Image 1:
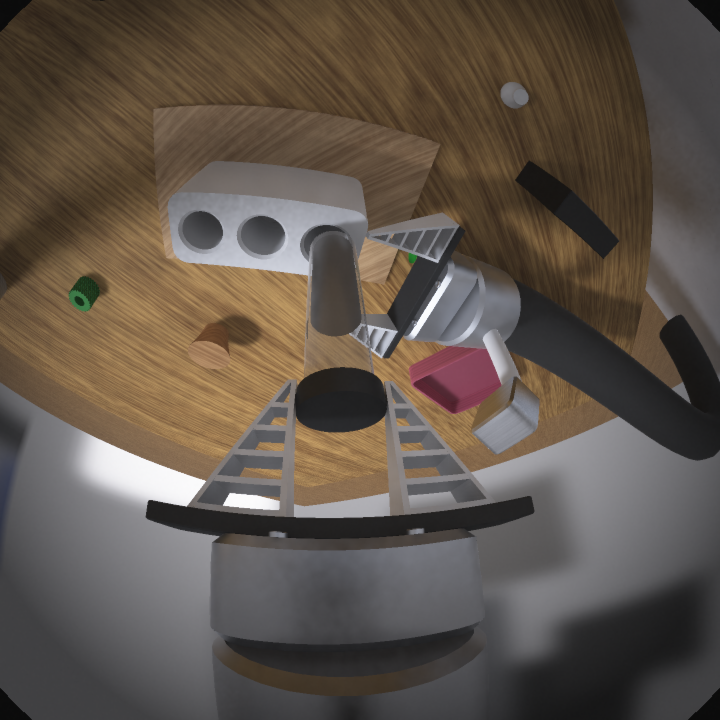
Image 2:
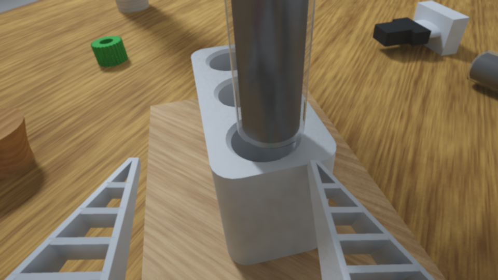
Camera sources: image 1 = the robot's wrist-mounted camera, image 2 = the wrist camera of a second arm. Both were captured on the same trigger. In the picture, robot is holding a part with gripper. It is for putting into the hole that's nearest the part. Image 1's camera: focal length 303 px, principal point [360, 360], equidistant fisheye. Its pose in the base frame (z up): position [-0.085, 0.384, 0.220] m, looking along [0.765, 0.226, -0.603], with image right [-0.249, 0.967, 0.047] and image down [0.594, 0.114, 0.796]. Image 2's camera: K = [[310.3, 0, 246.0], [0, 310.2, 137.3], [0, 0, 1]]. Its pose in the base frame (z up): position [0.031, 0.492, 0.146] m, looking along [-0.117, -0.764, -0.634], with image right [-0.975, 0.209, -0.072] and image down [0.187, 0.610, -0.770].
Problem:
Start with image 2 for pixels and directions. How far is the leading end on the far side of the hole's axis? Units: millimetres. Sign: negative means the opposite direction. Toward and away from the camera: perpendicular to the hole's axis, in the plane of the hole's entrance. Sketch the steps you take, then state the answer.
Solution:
Image 2: leading end at [270, 127], hole at [263, 135]
Image 1: leading end at [332, 249], hole at [326, 246]
Let g be the gap along the axis, d the offset away from image 2's camera, and s the offset to the right in image 2
s ≈ 3.2 mm
In image 2 it looks 3.2 mm out along the axis: 0.77 g + 0.63 d - 0.01 s = 3.2
In image 1 it looks 3.8 mm across the axis (right is positive): -0.94 d + 0.35 s = 3.8
Solving: g = 6.5 mm, d = -2.9 mm
So: -2.9
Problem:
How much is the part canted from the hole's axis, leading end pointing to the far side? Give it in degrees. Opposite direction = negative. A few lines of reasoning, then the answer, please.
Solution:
Leading end at [270, 127]
30 mm back along its center line: [270, 57]
If it were straight, that would be at [268, 55]
The difference has a component of 1.5 px to the near side
At about 1.33 px/mm, that's 1.5 / 1.33 = 1.1 mm
Its back end leans asin(1.1 / 30) = 2° that way, so its leading end points to the far side
So: 2
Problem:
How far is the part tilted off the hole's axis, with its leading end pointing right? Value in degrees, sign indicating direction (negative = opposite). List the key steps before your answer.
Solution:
Leading end at [270, 127]
30 mm back along its center line: [270, 57]
If it were straight, that would be at [268, 55]
The difference has a component of 1.3 px right
At about 3.05 px/mm, that's 1.3 / 3.05 = 0.4 mm
Its back end leans asin(0.4 / 30) = 1° that way, so its leading end points left
So: -1
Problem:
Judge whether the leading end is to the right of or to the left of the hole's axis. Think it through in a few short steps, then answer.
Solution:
Leading end at [270, 127], hole at [263, 135]
Gap along the axis ≈ 6.5 mm
Pushed straight in, it lands at [271, 140]
Its miss has a component of 7.9 px right
Scale that way ≈ 2.45 px/mm
Offset = 7.9 / 2.45 = 3.2 mm
So: right
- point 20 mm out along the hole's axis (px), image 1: [325, 265]
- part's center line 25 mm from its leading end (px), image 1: [333, 275]
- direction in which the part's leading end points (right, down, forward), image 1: [-0.09, -0.80, 0.60]
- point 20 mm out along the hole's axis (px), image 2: [260, 94]
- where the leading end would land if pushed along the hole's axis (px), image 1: [333, 244]
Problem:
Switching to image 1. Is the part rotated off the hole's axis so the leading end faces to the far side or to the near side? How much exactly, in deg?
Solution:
0°
